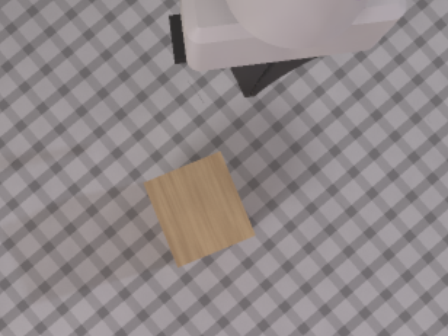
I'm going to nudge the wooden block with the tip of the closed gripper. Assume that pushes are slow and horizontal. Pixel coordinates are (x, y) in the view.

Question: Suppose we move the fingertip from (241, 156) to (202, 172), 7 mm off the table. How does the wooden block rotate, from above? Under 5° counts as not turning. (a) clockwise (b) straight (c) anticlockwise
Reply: c
